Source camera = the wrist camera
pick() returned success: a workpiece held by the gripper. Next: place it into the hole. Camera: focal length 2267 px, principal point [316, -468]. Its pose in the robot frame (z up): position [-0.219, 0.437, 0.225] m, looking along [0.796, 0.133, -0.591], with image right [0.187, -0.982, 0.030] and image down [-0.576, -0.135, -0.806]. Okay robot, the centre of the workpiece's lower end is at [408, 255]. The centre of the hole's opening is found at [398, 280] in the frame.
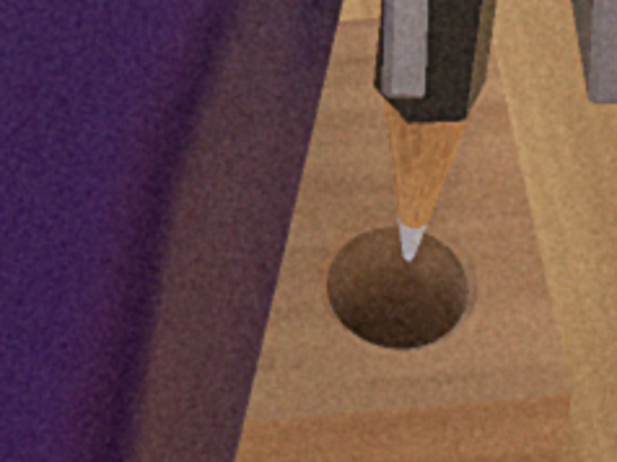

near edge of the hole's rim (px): [392, 343]
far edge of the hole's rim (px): [403, 221]
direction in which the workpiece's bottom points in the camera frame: [-0.05, 0.82, 0.57]
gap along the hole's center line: 7.8 mm
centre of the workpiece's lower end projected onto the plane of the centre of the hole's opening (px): [403, 310]
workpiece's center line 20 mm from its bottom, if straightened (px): [422, 101]
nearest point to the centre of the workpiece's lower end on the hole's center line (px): [402, 226]
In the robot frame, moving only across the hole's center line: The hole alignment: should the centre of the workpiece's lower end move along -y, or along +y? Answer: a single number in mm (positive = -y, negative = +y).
-1.0
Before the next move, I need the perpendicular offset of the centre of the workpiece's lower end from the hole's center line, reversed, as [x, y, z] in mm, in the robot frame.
[2.9, 1.0, 0.0]
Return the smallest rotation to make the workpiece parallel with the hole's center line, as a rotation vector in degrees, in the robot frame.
[-1, -1, 0]
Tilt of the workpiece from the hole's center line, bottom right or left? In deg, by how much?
1.2° left
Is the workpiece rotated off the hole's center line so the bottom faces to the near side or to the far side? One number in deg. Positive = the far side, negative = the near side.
-1.4
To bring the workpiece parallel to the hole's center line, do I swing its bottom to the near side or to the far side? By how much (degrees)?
1.4° to the far side
